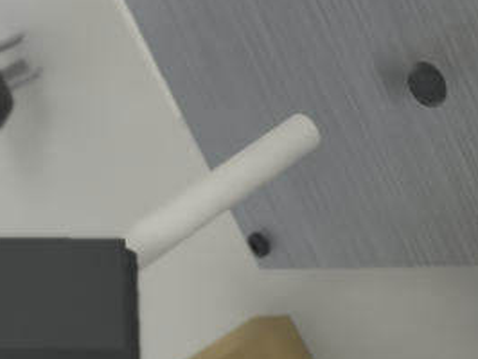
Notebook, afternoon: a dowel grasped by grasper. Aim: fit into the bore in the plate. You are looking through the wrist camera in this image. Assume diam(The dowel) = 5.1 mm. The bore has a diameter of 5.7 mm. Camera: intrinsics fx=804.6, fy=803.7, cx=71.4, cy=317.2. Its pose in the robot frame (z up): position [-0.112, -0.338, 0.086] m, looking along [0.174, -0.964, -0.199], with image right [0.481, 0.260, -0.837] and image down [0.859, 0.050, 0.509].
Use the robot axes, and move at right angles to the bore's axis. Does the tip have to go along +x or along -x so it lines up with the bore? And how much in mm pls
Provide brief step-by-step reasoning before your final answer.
Move down in the image ≈ 2.7 mm, along [0.99, 0.14, 0.00]
Move farther from the camera ≈ -13.3 mm, along [0.14, -0.99, 0.00]
x: 2.7 × 0.99 + -13.3 × 0.14 = 0.8 mm
Final answer: +x, 0.8 mm
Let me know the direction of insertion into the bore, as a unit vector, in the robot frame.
[0.00, 0.00, -1.00]
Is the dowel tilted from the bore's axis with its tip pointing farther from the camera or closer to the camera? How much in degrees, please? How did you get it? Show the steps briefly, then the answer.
If it were straight, the dowel would be seen about 58° from end-on
It's seen about 56° from end-on
Its rear end leans 58 - 56 = 2° closer to the camera, so its tip points farther from the camera
Final answer: farther, 2°
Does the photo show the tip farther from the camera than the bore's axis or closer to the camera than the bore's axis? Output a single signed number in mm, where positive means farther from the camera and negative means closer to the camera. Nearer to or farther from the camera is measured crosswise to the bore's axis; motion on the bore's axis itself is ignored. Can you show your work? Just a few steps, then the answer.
Tip at [304, 131], bore at [426, 85]
Gap along the axis ≈ 8.0 mm
Pushed straight in, it lands at [352, 103]
Its miss has a component of 73.0 px farther from the camera
Scale that way ≈ 5.47 px/mm
Offset = 73.0 / 5.47 = 13.3 mm
Final answer: 13.3
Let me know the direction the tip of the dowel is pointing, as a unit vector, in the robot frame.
[-0.06, -0.05, -1.00]
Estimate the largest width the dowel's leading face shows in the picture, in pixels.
40 px
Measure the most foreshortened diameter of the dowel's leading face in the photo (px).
23 px
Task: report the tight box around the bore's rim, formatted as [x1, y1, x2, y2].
[407, 61, 446, 107]
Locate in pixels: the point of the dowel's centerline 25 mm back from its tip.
[154, 235]
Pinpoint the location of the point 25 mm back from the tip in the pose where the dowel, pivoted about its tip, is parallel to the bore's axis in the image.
[145, 226]
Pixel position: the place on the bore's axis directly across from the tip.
[373, 117]
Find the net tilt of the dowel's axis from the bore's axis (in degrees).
4°
